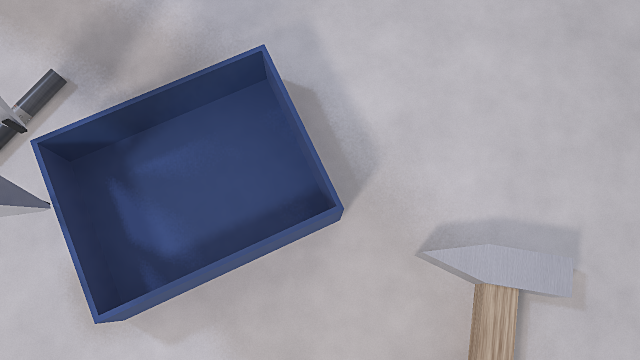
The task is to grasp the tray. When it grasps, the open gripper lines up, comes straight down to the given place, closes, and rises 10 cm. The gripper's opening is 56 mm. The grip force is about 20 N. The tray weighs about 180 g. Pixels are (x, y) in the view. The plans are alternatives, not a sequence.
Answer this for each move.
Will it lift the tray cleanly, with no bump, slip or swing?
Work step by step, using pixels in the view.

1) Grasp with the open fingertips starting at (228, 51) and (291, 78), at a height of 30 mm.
Way in: clear.
The fingers overlap it by 23 mm from their tips.
They meet a corner or a slope.
That's too steep for friction to hold.
Answer: No

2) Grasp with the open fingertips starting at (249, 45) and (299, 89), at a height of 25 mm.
Way in: clear.
The fingers overlap it by 28 mm from their tips.
They meet a corner or a slope.
That's too steep for friction to hold.
Answer: No

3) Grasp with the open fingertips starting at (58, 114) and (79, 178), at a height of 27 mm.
Way in: clear.
The fingers overlap it by 26 mm from their tips.
Width at the pads: 3 mm
Once gripped, the pads press on it head-on.
Weight: about 180 g
Center of mass: (196, 185), 102 mm horizontally from the middle of where it's gripped
The pads can hold that.
Answer: Yes

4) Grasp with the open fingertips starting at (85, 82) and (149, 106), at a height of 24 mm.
Way in: a finger hits the tray at (139, 95).
Answer: No

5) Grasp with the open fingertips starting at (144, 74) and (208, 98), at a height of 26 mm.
Way in: clear.
The fingers overlap it by 28 mm from their tips.
Width at the pads: 10 mm
Once gripped, the pads press on it about 30° from head-on.
Weight: about 180 g
Center of mass: (196, 185), 73 mm horizontally from the middle of where it's gripped
That's more twist than the pads can resist.
Answer: No
